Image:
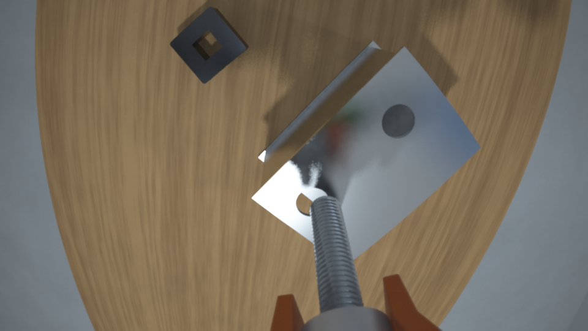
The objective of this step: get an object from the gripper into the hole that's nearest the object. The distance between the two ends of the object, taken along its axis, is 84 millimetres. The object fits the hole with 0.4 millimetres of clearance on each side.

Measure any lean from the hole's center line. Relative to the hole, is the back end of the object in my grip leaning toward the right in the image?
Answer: No
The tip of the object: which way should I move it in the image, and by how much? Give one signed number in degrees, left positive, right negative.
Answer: 1.8°
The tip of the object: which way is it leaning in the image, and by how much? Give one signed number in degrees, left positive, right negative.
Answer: -1.8°
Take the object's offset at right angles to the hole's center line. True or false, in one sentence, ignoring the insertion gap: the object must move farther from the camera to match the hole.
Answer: False, it must not move farther from the camera.
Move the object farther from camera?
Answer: No
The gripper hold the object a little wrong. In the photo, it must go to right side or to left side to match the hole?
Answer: Left side
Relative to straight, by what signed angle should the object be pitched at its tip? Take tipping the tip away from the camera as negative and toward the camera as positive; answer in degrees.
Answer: -3.1°
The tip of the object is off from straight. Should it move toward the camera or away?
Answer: away
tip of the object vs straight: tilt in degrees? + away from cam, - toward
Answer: -3.1°
